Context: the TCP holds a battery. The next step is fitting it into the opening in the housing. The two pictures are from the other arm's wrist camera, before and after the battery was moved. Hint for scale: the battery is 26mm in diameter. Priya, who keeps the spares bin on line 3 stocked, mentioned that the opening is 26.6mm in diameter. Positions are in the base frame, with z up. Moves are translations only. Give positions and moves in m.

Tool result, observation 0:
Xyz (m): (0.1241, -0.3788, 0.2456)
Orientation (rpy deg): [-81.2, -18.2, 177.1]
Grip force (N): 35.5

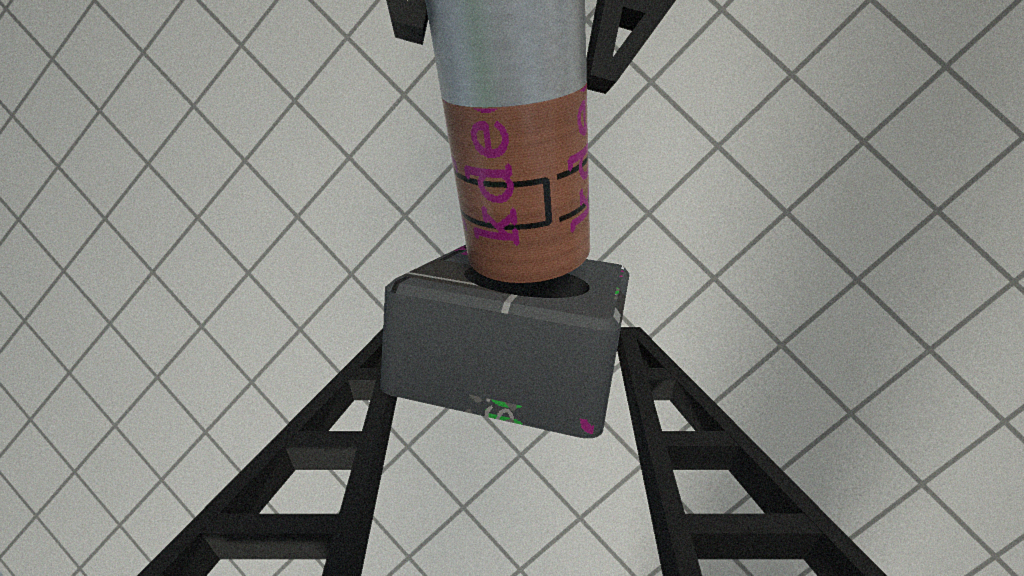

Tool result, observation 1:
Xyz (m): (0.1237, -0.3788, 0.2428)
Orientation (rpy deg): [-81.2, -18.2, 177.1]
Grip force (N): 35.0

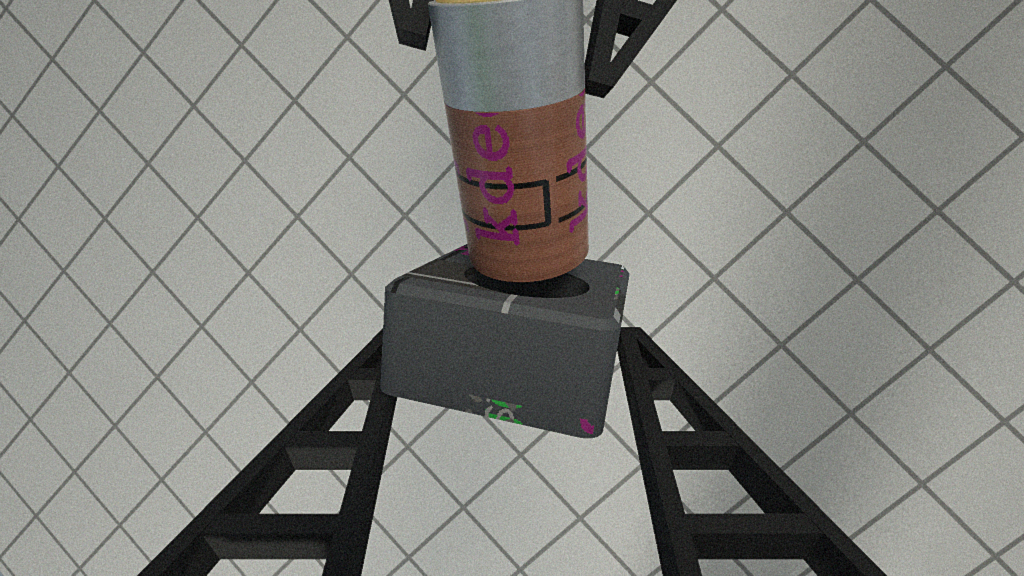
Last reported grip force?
35.0 N
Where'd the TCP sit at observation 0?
(0.1241, -0.3788, 0.2456)
